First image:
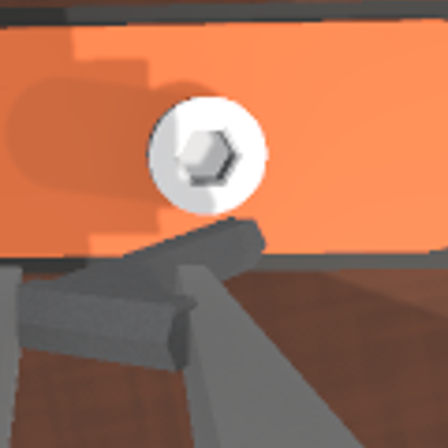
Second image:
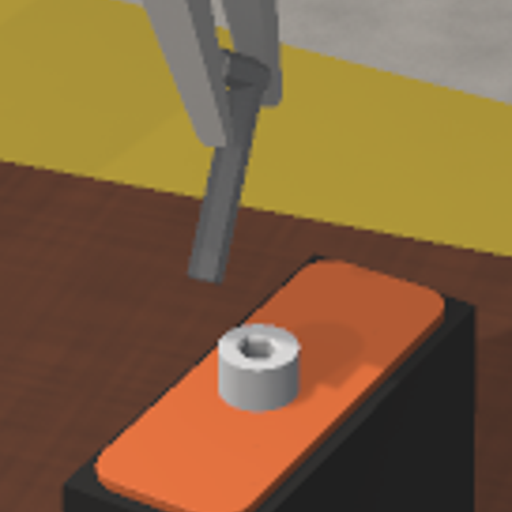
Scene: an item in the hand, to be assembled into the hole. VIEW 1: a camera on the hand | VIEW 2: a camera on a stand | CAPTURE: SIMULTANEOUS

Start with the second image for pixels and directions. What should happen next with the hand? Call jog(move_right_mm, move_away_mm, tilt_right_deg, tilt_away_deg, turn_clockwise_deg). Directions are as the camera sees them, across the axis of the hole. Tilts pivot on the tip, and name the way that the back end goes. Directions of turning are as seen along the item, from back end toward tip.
jog(9.6, -2.5, -14, -31, 0)
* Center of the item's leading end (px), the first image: (243, 241)
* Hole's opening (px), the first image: (207, 156)
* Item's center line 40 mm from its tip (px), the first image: (46, 320)
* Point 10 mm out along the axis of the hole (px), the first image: (216, 160)
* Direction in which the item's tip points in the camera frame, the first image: [0.56, -0.24, 0.79]
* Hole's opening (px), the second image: (258, 346)
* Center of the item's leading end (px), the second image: (204, 280)
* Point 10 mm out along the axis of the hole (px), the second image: (257, 300)
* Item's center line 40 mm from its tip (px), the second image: (250, 66)
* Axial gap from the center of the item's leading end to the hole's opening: 1.3 cm
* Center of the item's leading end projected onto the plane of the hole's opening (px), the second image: (205, 340)
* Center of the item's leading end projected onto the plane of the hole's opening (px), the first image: (230, 229)
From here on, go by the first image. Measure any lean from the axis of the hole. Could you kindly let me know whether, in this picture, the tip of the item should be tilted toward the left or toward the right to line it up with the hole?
The tip should be tilted toward the left.
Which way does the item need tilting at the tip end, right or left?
Left
